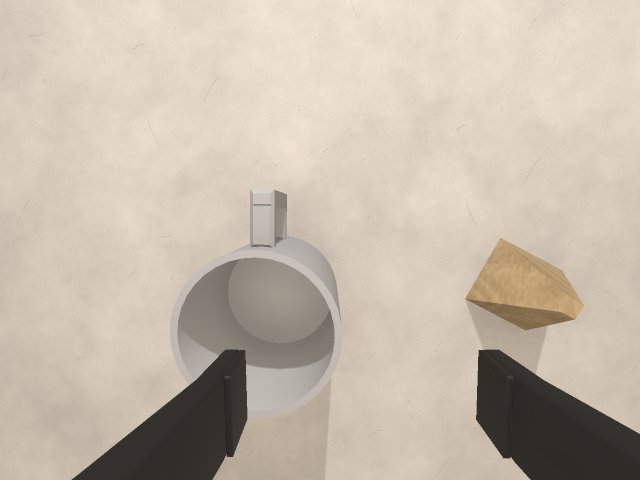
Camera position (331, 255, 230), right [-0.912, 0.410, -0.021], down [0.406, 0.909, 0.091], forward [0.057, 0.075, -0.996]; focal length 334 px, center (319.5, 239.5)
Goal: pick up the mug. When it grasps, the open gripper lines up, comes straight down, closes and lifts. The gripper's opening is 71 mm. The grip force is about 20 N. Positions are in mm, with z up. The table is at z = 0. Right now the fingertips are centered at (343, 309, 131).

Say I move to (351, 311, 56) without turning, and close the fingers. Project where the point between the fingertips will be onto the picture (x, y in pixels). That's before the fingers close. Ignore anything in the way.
(334, 320)

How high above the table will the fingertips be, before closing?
56 mm

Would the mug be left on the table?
No

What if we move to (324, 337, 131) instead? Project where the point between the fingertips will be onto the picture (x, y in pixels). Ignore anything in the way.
(453, 439)

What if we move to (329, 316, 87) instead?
(385, 332)

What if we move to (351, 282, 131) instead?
(301, 317)
